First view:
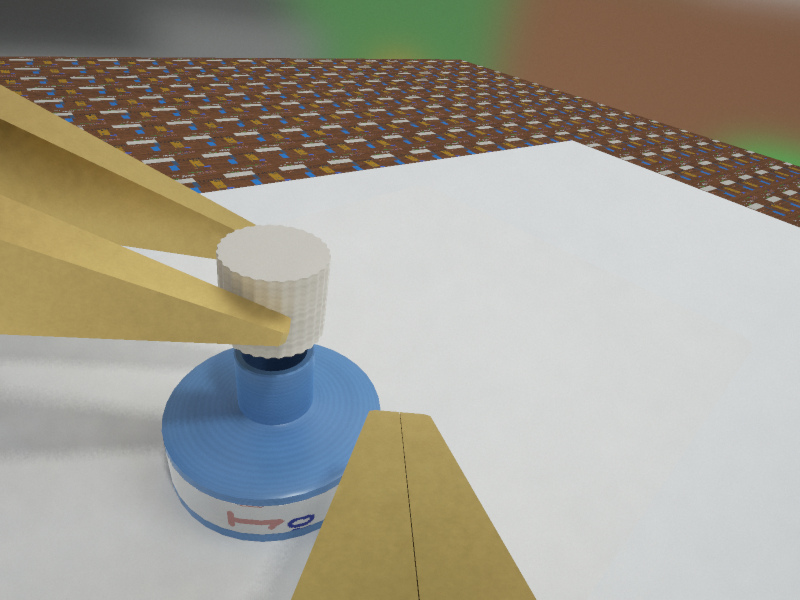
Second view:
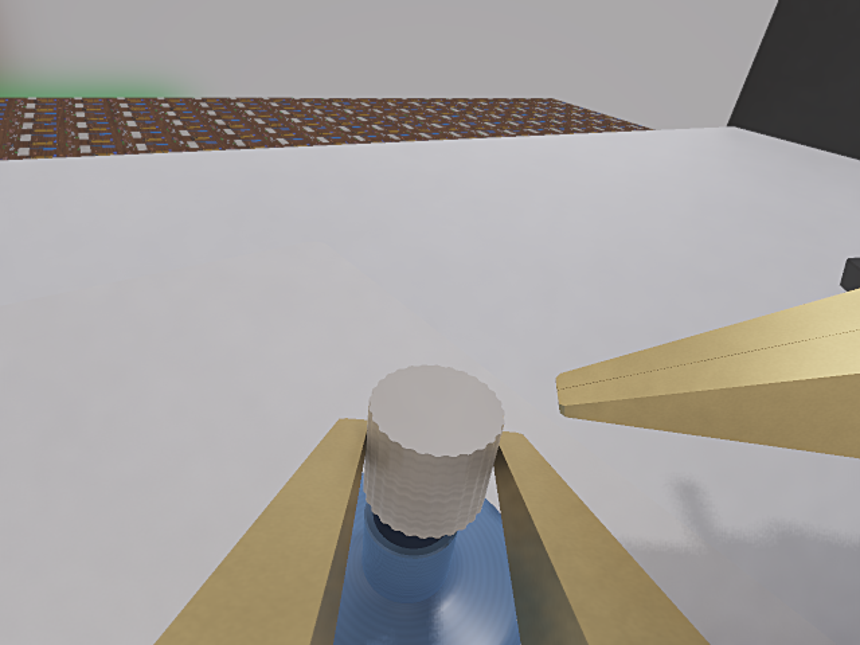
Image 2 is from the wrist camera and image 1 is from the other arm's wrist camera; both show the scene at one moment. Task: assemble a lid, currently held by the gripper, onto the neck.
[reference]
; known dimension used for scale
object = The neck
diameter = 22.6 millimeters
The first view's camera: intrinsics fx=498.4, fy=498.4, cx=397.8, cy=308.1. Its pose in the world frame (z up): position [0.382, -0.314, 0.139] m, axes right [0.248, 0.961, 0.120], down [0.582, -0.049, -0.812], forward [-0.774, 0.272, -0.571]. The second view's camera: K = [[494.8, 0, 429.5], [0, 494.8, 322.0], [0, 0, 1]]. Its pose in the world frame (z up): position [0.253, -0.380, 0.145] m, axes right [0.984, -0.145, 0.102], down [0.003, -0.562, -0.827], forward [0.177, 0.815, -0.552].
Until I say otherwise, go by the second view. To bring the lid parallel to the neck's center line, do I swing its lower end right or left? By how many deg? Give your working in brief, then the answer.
Lower end at [424, 484]
20 mm back along its center line: [435, 417]
If it were straight, that would be at [433, 420]
The difference has a component of 1.2 px right
At about 4.94 px/mm, that's 1.2 / 4.94 = 0.2 mm
Its top leans asin(0.2 / 20) = 1° that way, so its lower end points left
Final answer: Right, 1°

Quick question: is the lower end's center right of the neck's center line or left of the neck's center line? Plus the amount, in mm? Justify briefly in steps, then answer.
Lower end at [424, 484], neck at [412, 511]
Gap along the axis ≈ 10.3 mm
Pushed straight on, it lands at [420, 512]
Its miss has a component of 7.7 px right
Scale that way ≈ 4.24 px/mm
Offset = 7.7 / 4.24 = 1.8 mm
Final answer: Right, 1.8 mm

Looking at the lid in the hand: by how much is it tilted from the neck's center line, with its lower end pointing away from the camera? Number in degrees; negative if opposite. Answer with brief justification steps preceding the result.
If it were straight, the lid would be seen about 38° from end-on
It's seen about 41° from end-on
Its top leans 41 - 38 = 3° away from the camera, so its lower end points toward the camera
Final answer: -3
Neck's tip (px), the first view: [274, 349]
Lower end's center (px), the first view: [273, 324]
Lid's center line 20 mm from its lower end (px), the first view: [274, 261]
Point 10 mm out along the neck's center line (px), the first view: [274, 321]
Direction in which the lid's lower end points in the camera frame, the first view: [-0.16, 0.80, 0.58]
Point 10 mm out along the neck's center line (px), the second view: [416, 484]
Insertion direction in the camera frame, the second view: [-0.10, 0.83, 0.55]
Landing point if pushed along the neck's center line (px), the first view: [274, 353]
